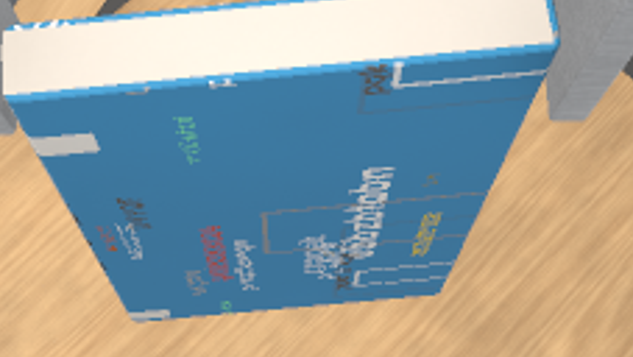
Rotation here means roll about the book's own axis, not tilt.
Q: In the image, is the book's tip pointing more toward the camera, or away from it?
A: away
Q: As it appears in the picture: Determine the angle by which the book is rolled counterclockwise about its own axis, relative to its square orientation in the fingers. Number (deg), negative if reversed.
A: 4
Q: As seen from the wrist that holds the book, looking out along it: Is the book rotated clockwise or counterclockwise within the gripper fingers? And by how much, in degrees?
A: counterclockwise, 4 degrees
